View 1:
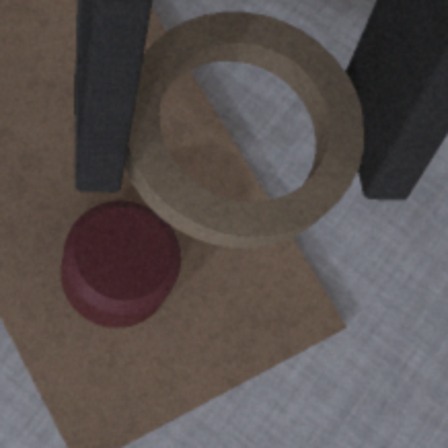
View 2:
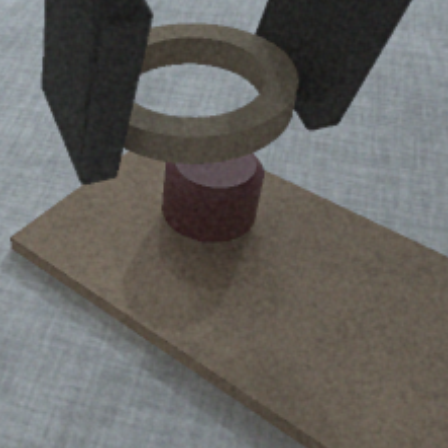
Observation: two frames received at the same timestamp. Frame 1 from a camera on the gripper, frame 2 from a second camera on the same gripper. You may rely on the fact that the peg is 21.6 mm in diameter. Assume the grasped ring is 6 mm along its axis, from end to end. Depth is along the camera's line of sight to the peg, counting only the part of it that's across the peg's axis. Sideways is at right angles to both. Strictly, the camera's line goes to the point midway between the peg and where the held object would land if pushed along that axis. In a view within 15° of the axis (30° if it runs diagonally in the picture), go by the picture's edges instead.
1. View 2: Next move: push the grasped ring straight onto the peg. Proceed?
Not yet. Swing the grasped ring's tail end 2° to the right, pivoting on its lower end. Shift the grasped ring 6.6 mm to the right and 17.2 mm further from the camera. Then push it straight on.
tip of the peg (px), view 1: (123, 253)
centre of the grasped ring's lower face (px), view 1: (234, 136)
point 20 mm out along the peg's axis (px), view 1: (137, 217)
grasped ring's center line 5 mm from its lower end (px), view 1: (243, 122)
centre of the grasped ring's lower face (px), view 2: (189, 102)
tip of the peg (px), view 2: (215, 161)
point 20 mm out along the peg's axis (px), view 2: (226, 83)
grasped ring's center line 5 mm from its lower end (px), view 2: (190, 78)
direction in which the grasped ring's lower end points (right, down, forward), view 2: [0.09, 0.73, 0.68]
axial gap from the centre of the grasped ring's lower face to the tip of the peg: 26.3 mm
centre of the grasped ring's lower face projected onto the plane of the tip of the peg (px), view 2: (177, 209)
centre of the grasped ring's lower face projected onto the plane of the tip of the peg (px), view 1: (201, 195)
